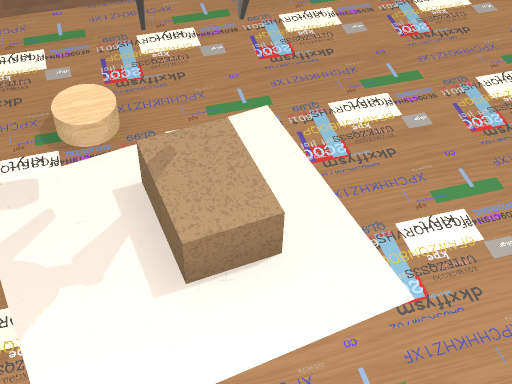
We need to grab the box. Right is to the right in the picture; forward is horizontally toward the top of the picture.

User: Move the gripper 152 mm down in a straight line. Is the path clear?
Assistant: No.
